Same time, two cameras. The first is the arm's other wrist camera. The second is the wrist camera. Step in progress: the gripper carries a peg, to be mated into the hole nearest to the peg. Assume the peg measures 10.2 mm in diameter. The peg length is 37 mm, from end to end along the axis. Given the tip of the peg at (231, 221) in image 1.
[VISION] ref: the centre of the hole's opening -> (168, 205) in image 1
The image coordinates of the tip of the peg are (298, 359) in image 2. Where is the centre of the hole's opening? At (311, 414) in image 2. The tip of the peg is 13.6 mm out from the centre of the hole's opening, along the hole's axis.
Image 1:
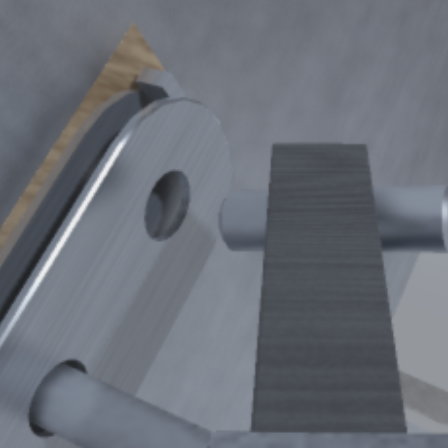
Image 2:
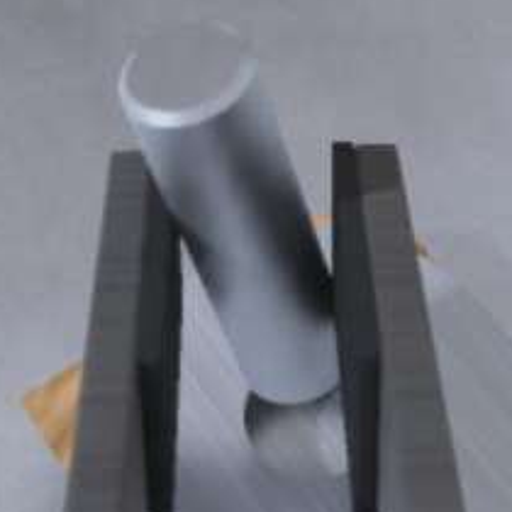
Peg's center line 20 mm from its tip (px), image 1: (344, 219)
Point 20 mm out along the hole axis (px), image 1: (265, 237)
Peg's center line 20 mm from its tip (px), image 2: (243, 218)
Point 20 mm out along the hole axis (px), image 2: (315, 323)
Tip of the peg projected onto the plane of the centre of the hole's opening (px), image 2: (297, 418)
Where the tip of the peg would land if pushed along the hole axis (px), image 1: (166, 200)

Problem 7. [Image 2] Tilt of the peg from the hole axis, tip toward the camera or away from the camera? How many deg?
9° toward

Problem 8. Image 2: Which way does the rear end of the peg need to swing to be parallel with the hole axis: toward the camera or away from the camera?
Toward

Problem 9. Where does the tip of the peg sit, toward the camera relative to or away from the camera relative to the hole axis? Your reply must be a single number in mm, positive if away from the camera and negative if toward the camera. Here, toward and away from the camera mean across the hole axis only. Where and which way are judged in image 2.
-0.5

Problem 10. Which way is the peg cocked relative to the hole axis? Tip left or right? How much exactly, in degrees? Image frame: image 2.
13° right

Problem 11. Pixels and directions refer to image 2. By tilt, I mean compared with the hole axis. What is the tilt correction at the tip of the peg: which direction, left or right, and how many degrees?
Left, 13°

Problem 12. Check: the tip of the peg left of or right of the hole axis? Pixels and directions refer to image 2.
Left
